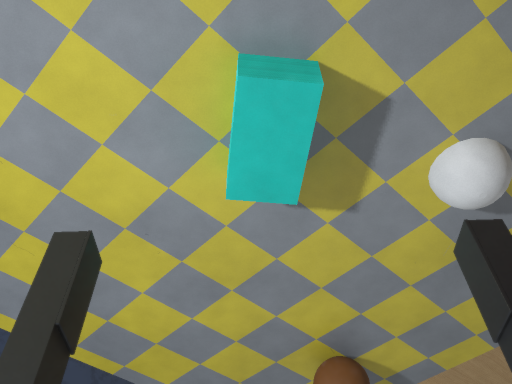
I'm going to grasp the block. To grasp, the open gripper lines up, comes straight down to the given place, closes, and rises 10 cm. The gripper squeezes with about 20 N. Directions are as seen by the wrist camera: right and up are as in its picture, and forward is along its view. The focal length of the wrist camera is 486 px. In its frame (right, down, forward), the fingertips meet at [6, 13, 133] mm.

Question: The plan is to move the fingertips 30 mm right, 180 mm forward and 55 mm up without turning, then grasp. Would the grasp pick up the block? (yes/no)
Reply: no

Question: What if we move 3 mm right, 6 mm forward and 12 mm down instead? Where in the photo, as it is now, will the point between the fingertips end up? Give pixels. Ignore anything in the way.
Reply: [285, 281]
